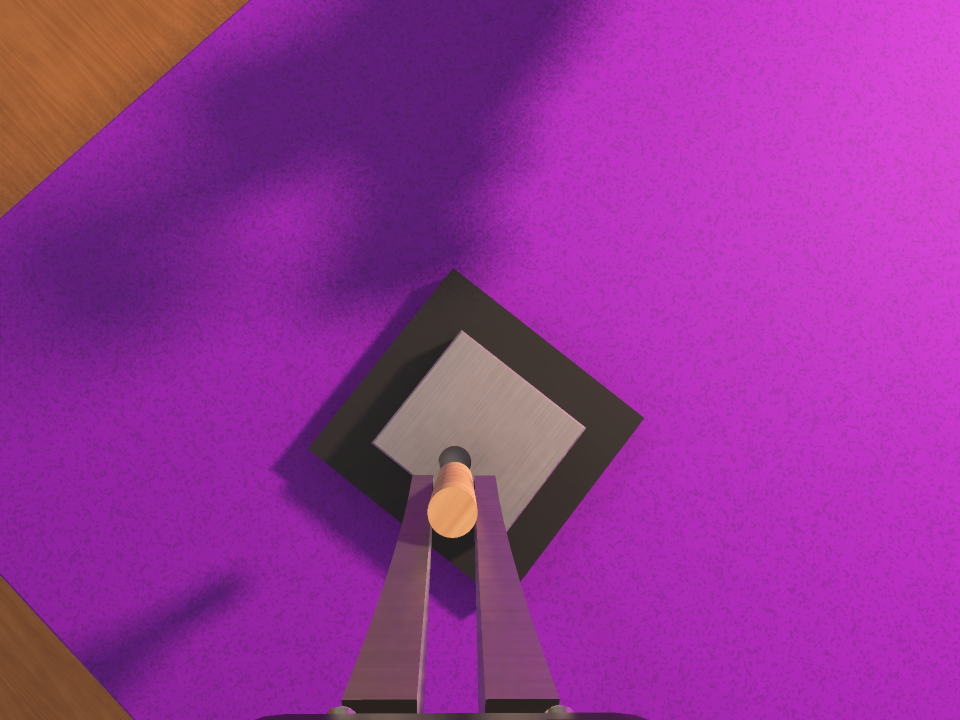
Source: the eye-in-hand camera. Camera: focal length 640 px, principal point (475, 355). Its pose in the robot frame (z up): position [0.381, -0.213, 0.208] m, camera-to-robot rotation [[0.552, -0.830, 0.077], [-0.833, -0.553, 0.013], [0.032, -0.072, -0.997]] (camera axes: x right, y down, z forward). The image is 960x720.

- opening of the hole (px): (454, 462)
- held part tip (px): (454, 479)
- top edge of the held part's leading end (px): (454, 461)
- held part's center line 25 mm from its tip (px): (454, 490)
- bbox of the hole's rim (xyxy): [438, 445, 471, 478]
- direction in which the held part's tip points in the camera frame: [-0.02, 0.07, 1.00]
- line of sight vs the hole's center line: 5°

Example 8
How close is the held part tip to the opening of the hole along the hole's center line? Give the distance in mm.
Hard to tell when looking along the axis: about 16 to 41 mm. A side view would help.
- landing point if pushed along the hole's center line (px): (454, 468)

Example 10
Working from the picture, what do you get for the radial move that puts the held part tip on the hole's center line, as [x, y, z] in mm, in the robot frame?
[1.9, 1.2, 0.0]

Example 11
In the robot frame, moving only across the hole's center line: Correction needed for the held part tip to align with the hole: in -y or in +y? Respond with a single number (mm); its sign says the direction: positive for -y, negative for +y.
-1.2

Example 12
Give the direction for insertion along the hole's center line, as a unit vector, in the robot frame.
[0.00, 0.00, -1.00]

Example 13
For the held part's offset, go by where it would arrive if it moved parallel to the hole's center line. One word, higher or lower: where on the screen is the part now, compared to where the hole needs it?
lower

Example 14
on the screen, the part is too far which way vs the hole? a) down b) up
a

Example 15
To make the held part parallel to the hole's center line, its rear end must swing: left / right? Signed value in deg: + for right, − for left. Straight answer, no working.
0

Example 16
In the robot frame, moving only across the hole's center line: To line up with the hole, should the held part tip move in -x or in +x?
+x
